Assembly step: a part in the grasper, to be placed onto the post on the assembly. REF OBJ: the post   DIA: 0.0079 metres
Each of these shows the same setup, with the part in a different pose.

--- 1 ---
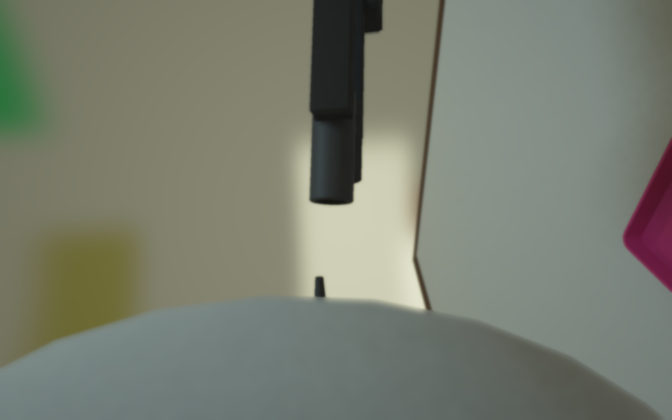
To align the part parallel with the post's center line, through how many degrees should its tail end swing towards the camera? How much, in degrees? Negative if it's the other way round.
16
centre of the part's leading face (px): [331, 202]

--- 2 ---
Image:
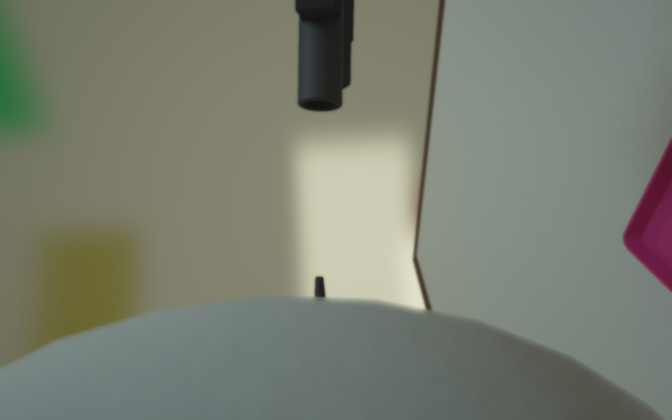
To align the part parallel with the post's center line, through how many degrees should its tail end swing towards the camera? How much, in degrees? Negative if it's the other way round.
9
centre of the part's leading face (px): [320, 105]

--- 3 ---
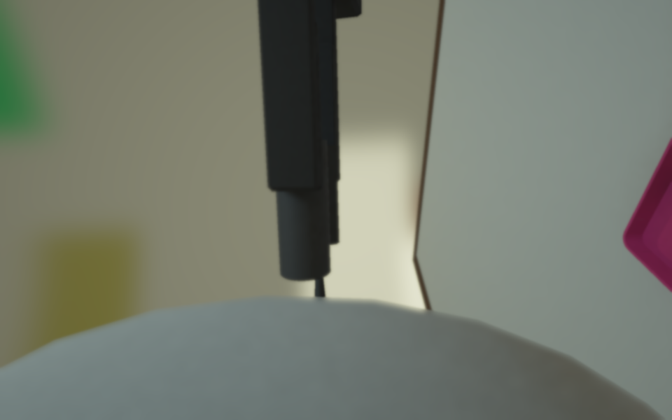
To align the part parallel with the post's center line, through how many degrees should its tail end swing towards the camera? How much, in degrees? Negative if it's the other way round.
0
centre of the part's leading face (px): [305, 273]

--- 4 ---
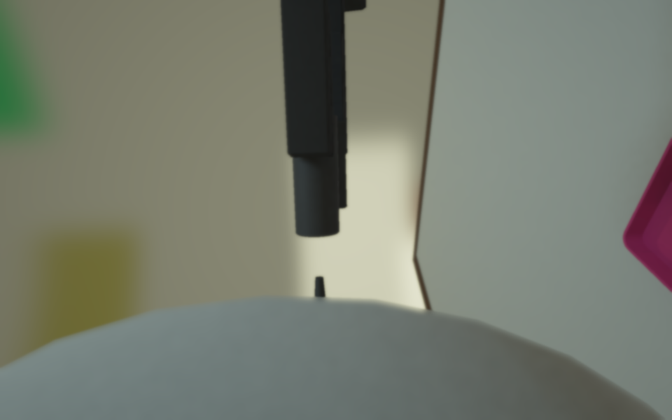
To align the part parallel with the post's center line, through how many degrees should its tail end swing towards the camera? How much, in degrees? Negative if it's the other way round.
0
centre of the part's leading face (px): [317, 233]

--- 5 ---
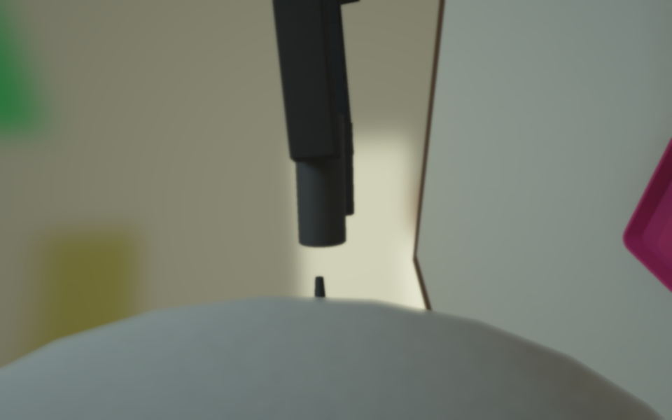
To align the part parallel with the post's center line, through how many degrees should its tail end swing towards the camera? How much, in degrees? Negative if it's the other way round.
0
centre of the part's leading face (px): [322, 242]

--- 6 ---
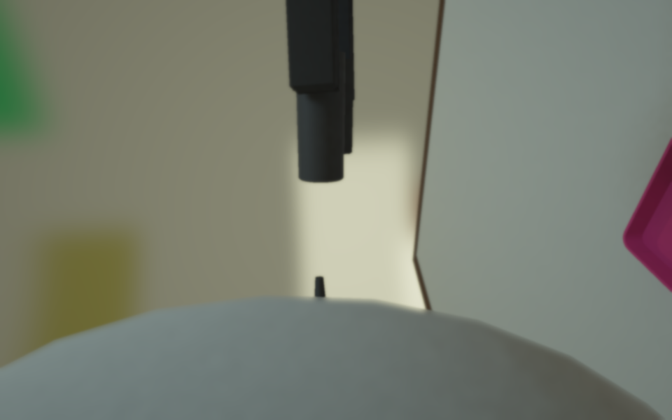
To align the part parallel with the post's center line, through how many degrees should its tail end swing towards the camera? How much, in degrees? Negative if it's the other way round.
-8
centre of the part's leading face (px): [321, 178]

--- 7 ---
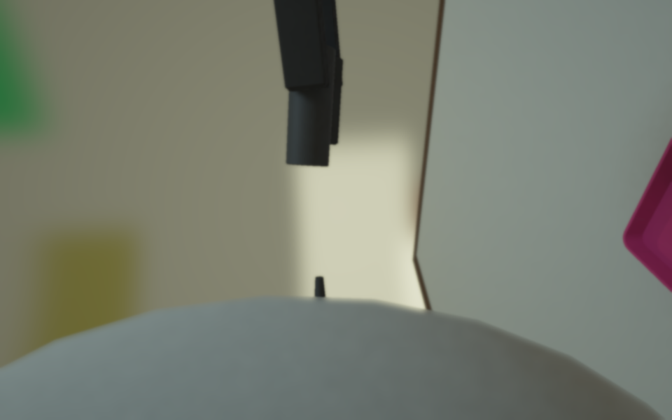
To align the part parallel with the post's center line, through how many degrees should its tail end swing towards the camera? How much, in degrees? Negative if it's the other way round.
-1
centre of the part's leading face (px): [307, 165]

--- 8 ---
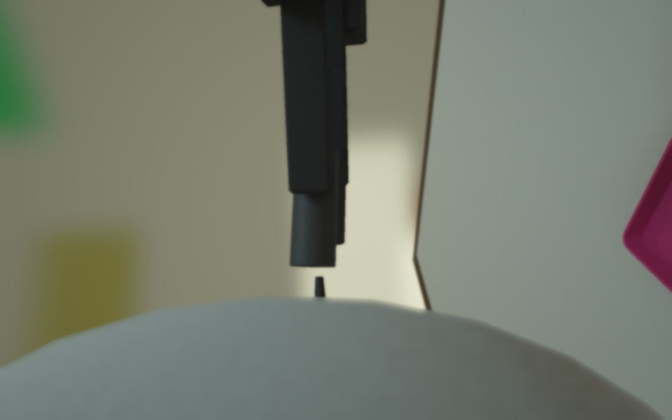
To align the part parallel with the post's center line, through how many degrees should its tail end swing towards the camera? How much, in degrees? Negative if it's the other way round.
19
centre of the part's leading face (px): [312, 266]
